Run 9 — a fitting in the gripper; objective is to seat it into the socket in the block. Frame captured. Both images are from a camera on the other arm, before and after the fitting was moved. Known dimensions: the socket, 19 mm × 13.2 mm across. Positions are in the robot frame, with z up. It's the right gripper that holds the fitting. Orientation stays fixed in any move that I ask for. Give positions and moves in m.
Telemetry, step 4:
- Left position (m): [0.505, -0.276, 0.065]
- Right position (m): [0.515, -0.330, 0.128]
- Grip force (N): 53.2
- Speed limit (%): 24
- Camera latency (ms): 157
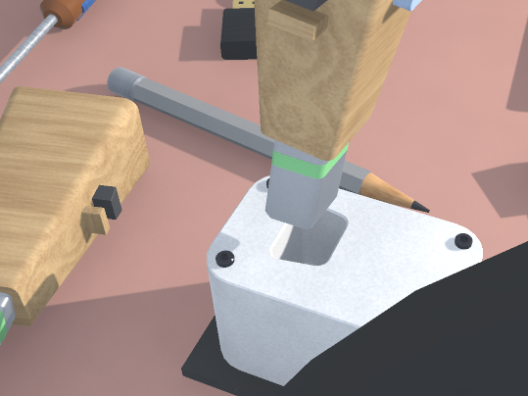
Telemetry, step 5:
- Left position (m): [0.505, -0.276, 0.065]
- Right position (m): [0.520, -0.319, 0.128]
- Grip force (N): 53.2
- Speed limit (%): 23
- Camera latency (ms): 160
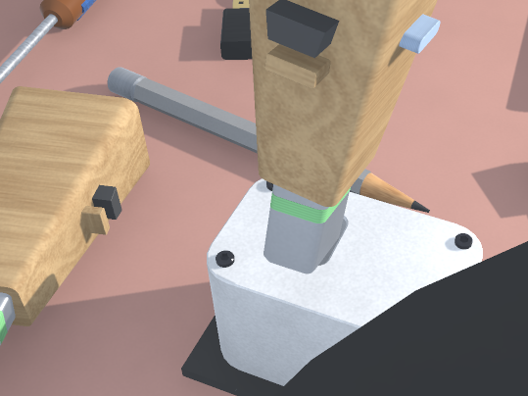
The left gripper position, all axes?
[0.505, -0.276, 0.065]
